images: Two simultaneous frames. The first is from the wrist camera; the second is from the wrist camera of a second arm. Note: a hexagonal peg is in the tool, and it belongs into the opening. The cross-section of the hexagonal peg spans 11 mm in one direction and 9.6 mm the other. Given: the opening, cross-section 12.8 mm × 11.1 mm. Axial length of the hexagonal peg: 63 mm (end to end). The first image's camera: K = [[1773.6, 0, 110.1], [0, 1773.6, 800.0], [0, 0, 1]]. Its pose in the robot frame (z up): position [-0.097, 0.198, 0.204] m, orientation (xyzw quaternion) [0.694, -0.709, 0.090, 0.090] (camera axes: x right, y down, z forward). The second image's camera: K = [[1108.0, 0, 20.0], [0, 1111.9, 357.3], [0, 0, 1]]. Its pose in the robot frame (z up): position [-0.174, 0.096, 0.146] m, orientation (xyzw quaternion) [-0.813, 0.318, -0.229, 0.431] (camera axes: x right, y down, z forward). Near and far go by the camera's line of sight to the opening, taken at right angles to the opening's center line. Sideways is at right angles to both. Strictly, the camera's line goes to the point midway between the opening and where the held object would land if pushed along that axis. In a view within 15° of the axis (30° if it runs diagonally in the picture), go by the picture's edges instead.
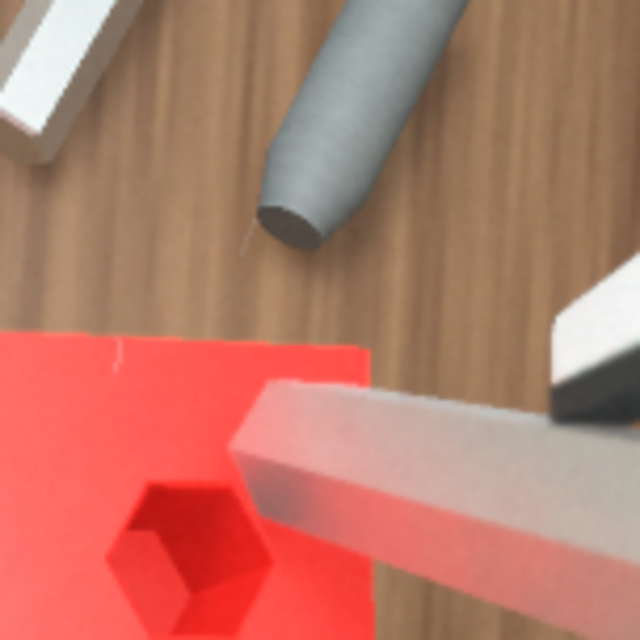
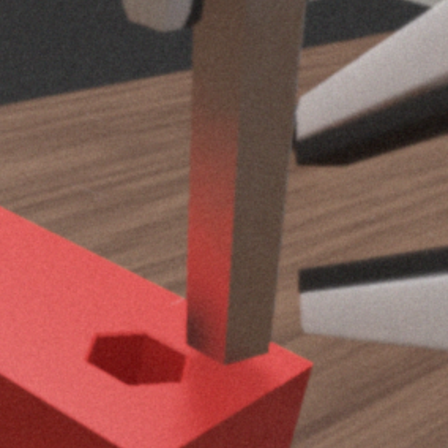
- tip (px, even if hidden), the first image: (296, 449)
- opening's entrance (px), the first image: (194, 560)
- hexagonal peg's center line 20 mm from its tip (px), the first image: (414, 479)
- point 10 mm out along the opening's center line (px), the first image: (238, 540)
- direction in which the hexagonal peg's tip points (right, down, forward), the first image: [-0.27, -0.28, 0.92]
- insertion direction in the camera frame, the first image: [-0.25, 0.00, 0.97]
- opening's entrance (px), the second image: (137, 356)
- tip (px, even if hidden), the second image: (229, 336)
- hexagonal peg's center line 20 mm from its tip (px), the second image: (238, 196)
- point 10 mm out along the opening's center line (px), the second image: (151, 281)
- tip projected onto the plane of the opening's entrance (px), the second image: (223, 360)
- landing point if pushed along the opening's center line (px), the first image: (280, 457)
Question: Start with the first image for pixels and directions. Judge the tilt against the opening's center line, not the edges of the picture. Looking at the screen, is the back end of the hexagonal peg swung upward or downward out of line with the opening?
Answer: downward
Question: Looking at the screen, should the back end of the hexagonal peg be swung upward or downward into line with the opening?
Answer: upward
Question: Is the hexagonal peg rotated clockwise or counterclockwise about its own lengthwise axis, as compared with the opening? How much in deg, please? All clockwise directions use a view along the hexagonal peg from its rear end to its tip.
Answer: 0.0°
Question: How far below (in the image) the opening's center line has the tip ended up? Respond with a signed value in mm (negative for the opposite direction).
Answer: -3.9
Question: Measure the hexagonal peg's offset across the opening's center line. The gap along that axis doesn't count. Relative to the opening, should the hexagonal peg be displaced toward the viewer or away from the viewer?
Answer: Toward the viewer
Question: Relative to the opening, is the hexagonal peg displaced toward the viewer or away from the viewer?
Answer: Away from the viewer
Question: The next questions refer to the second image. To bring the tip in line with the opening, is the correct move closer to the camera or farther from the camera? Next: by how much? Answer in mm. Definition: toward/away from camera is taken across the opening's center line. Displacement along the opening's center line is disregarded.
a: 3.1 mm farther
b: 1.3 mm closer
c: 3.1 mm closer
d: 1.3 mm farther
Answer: c
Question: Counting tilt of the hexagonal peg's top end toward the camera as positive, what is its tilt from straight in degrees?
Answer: 14.7°
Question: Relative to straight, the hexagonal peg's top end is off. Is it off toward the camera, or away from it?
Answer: toward
